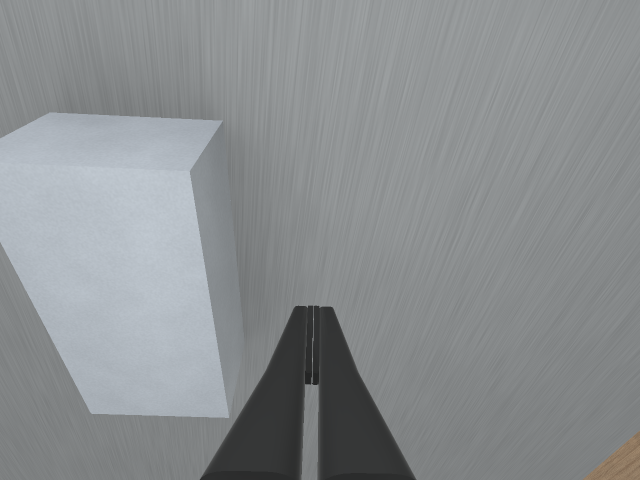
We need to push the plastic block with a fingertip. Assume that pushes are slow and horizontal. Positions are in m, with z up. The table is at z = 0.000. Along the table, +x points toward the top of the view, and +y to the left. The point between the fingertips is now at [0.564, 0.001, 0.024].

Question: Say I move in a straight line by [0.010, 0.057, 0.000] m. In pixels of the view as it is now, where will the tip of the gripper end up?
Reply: [153, 290]

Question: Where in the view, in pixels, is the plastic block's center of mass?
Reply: [149, 282]

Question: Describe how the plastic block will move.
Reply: It slides along with almost no turn.
